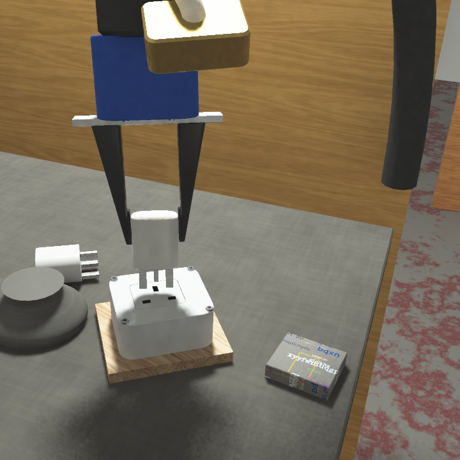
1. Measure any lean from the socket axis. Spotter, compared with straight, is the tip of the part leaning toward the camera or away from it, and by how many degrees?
Toward the camera, 13°
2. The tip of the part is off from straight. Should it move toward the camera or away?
away
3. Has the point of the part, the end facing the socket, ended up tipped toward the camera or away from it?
Toward the camera
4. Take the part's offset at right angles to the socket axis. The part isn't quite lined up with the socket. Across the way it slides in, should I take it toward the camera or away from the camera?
away
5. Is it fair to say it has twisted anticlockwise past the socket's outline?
No
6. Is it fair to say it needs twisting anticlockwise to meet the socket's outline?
Yes
